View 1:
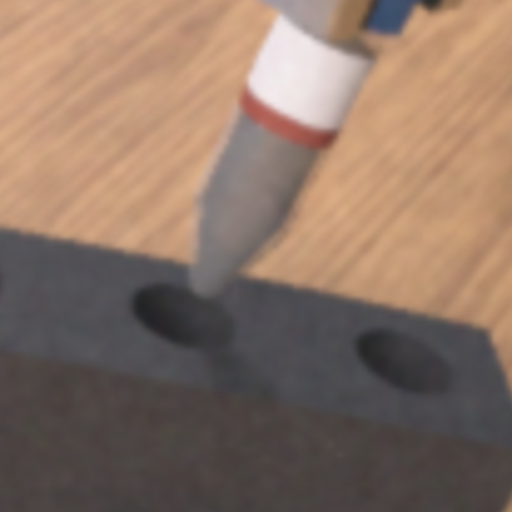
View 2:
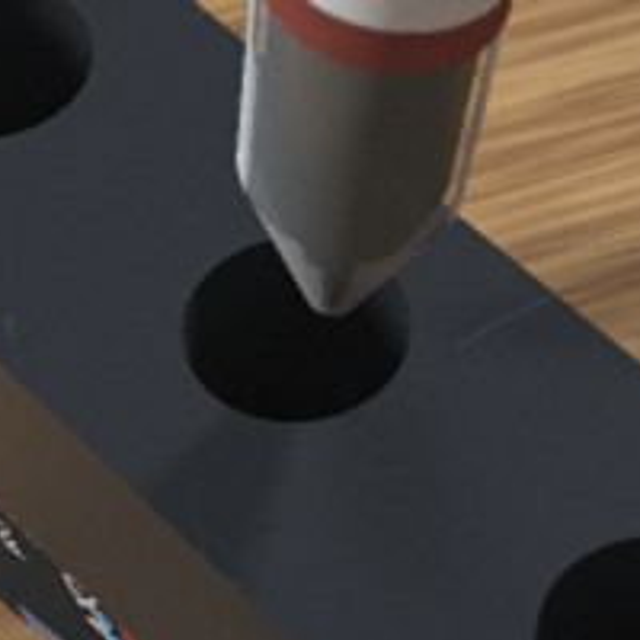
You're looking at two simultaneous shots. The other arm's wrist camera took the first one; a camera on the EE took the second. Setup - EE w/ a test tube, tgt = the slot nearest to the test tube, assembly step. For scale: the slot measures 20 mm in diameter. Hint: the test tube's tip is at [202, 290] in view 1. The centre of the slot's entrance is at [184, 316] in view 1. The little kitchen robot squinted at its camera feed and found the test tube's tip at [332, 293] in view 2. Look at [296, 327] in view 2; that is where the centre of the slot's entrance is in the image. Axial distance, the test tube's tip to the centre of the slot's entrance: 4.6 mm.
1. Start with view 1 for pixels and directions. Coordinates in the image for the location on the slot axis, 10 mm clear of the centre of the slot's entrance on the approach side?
[200, 271]
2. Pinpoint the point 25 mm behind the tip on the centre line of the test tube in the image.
[260, 173]
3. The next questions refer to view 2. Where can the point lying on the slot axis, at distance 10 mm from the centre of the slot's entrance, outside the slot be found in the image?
[287, 250]
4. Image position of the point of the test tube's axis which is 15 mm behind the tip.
[351, 174]
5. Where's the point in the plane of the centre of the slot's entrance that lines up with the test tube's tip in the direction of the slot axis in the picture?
[335, 327]
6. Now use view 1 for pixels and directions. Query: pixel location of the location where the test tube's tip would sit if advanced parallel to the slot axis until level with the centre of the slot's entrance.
[195, 311]
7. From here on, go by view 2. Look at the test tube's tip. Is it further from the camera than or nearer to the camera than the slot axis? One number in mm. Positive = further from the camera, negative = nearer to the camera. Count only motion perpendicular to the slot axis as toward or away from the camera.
0
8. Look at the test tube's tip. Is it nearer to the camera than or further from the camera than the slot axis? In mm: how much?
0 mm
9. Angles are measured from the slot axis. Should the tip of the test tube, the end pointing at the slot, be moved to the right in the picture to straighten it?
Yes
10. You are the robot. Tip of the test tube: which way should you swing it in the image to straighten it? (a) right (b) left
a
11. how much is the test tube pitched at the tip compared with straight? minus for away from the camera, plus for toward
-2°
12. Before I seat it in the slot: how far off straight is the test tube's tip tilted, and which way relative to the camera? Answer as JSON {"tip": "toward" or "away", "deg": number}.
{"tip": "away", "deg": 2}
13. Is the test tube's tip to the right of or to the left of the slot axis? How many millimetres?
3 mm right
